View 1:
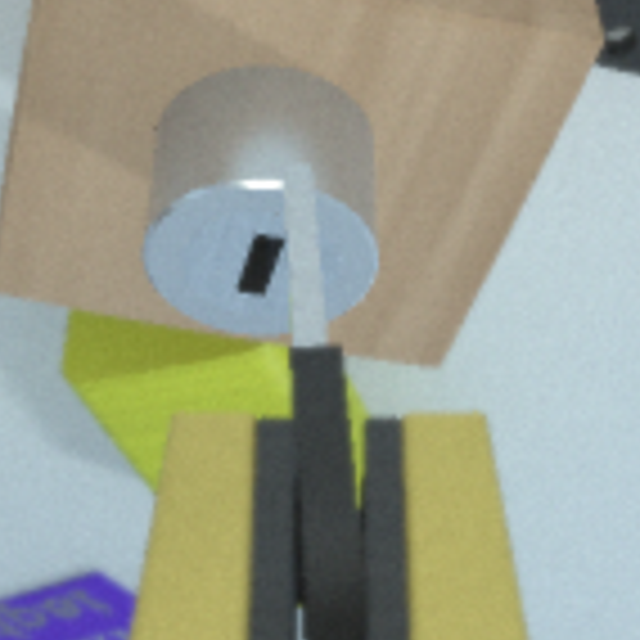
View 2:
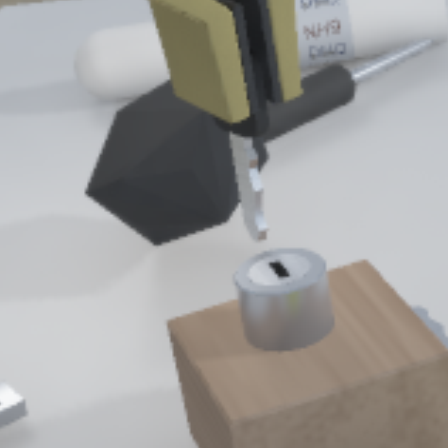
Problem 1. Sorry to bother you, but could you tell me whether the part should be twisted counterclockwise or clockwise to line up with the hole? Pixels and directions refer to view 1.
Clockwise
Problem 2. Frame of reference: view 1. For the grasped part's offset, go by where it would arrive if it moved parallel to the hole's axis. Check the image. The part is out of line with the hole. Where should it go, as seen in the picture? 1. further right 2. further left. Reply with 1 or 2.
2
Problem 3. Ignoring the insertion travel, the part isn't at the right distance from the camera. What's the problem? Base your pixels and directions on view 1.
It's too close to the camera.
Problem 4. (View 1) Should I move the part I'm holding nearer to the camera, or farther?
I should move it farther.
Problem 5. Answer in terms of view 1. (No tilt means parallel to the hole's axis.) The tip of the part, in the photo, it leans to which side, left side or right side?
left
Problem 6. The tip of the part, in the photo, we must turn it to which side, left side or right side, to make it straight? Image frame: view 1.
right
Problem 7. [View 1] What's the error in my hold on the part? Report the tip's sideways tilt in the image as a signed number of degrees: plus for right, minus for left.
-3.5°
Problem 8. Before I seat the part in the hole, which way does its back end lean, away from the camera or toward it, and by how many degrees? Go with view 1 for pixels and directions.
Toward the camera, by 5.4 degrees.
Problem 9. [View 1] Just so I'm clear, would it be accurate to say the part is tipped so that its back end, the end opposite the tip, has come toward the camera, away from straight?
Yes
